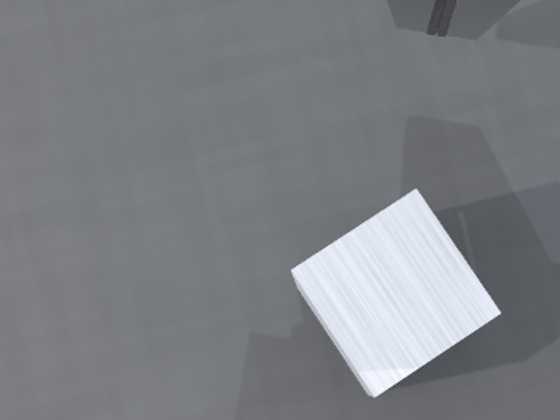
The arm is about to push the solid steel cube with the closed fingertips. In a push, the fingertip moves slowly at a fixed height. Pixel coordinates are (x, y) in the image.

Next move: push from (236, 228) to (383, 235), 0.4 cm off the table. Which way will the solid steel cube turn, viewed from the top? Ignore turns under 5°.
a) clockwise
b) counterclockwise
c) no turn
a
